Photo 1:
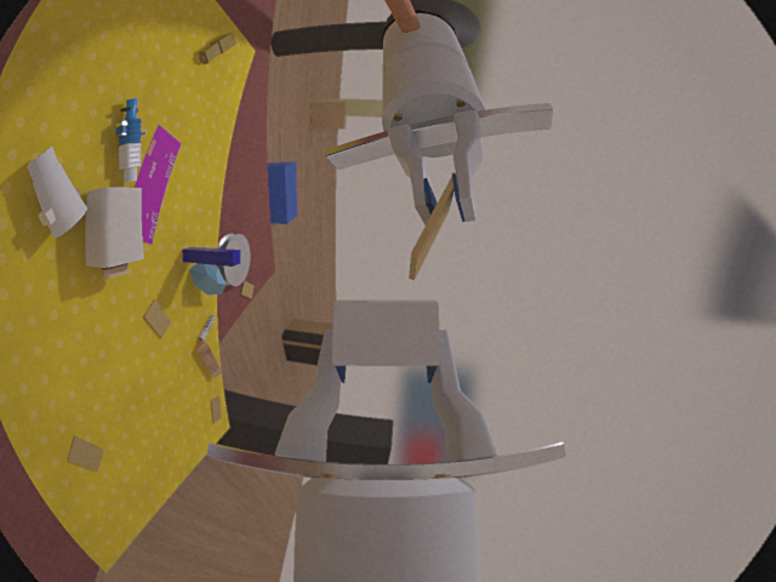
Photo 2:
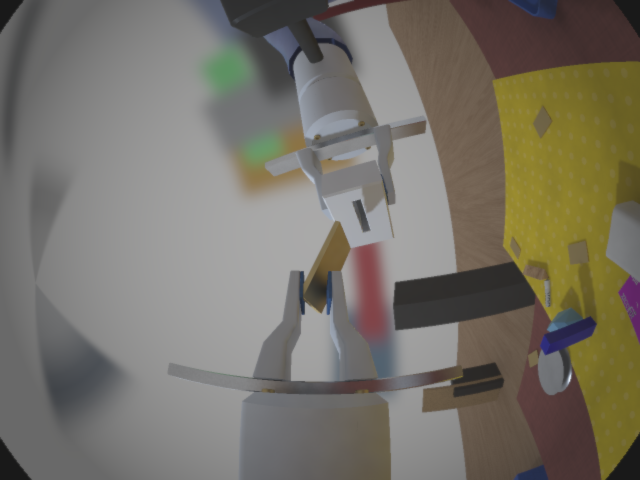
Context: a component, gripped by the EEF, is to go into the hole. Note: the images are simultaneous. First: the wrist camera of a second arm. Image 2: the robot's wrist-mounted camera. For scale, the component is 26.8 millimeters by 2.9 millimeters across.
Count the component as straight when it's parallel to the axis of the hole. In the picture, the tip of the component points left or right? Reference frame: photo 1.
left

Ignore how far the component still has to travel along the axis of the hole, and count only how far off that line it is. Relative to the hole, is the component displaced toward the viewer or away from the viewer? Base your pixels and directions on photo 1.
Toward the viewer

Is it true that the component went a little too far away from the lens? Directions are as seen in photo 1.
No

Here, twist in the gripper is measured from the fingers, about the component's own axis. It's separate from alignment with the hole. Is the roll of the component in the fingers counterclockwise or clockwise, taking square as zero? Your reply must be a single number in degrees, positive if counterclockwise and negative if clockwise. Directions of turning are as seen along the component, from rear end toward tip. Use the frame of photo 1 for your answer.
21

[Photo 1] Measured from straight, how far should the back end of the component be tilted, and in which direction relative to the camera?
4°, toward the camera

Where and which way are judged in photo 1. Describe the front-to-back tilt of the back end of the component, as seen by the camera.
Leaning away from the camera
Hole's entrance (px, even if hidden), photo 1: (385, 312)
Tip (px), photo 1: (412, 268)
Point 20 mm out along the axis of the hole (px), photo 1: (385, 267)
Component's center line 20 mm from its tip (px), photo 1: (431, 231)
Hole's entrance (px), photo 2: (362, 217)
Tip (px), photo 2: (343, 235)
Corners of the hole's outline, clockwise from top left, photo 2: (352, 201), (360, 199), (370, 230), (363, 232)
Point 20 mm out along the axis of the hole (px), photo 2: (366, 242)
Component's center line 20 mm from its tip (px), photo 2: (329, 265)
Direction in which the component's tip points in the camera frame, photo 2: [0.42, -0.81, 0.42]
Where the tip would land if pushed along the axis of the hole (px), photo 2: (341, 213)
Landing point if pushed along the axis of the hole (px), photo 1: (413, 308)

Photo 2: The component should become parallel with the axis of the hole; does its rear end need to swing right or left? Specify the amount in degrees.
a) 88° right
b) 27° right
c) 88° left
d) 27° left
b

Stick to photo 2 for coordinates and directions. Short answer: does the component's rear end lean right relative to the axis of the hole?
No
